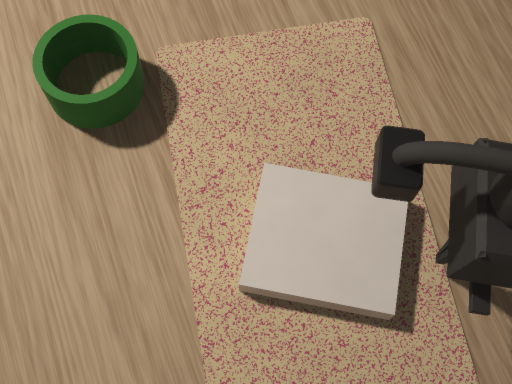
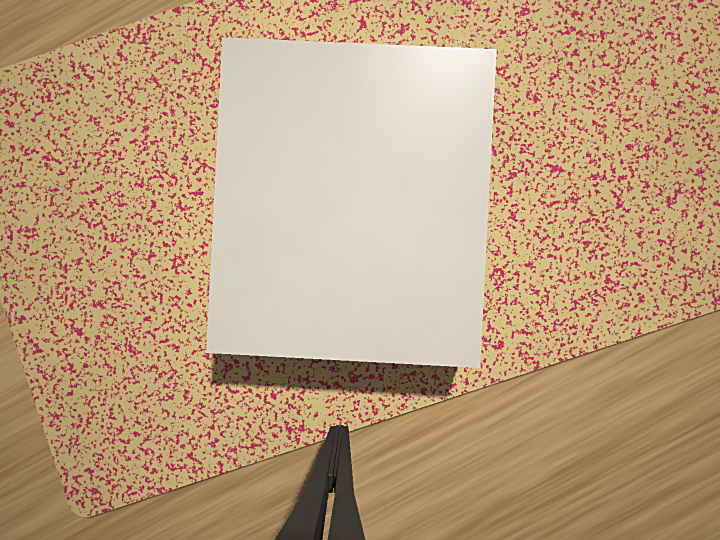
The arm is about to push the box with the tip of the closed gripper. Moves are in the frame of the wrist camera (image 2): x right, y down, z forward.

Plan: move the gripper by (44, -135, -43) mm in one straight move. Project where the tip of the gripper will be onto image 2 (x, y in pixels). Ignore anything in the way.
(476, 57)

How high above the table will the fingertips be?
57 mm

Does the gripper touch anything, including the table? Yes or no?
No

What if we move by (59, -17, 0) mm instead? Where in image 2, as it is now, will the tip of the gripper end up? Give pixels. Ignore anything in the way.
(476, 393)

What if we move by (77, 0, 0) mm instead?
(516, 432)

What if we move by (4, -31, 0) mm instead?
(349, 360)

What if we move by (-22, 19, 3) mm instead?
(290, 471)

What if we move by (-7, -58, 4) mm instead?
(323, 297)
